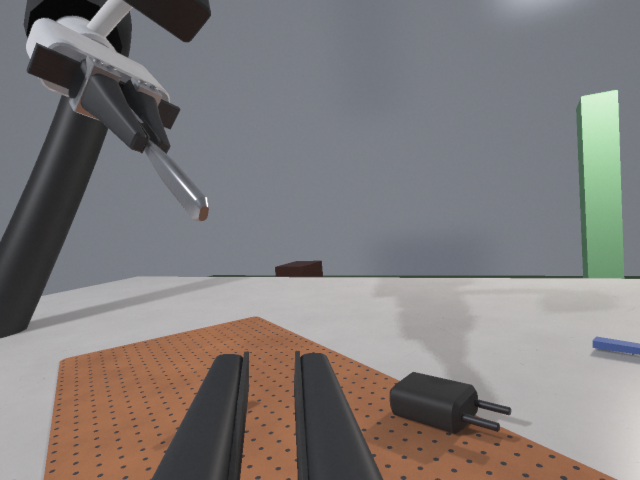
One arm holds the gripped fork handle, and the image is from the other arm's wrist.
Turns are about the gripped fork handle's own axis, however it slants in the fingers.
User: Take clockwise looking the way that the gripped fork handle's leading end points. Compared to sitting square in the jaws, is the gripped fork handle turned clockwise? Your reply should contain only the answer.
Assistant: yes
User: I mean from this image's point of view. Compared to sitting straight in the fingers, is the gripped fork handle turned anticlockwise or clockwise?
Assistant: anticlockwise
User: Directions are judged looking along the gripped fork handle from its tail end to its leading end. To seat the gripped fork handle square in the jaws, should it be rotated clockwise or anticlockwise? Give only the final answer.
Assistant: anticlockwise
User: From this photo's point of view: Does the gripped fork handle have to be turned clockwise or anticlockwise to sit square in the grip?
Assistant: clockwise
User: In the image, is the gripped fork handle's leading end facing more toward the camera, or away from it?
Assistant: toward
